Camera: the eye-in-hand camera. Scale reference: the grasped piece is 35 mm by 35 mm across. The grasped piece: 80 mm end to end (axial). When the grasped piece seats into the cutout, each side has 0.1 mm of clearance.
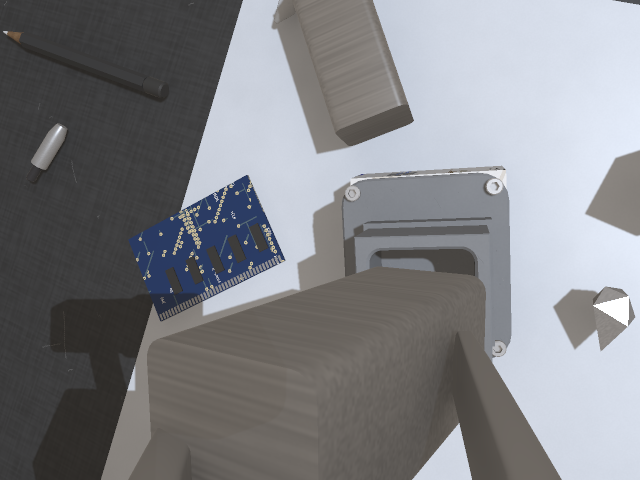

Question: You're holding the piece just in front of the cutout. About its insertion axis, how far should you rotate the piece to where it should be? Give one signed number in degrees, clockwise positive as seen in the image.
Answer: -3°
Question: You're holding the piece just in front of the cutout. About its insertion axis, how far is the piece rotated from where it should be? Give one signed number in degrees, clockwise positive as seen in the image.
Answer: +3°
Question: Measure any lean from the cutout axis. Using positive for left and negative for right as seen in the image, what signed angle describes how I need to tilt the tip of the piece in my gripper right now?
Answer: 18°
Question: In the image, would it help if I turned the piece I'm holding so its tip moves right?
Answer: No
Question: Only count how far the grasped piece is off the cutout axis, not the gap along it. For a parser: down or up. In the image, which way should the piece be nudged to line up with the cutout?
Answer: up
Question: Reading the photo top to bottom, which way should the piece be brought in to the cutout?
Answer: Toward the top
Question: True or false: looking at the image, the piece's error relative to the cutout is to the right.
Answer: True
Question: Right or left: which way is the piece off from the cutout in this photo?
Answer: It's off to the right.
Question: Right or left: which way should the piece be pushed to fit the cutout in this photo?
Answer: It should be pushed to the left.
